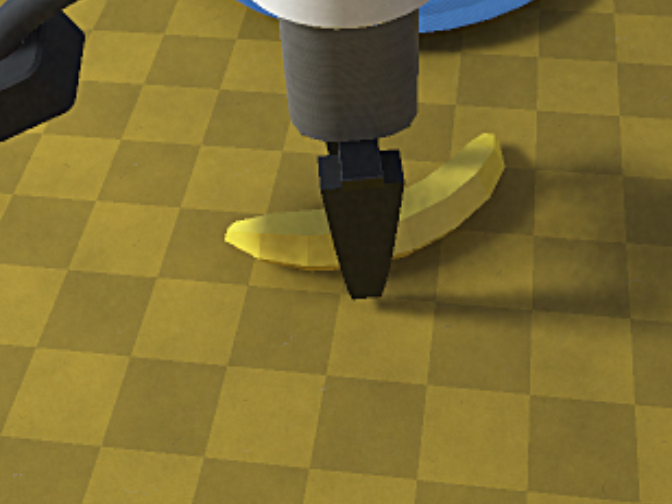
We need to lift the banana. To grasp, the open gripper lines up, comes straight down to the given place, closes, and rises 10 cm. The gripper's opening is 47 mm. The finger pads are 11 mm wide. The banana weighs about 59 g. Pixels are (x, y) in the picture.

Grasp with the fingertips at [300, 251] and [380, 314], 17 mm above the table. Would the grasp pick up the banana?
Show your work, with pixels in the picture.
Way in: a finger hits the banana at [307, 232].
Answer: No
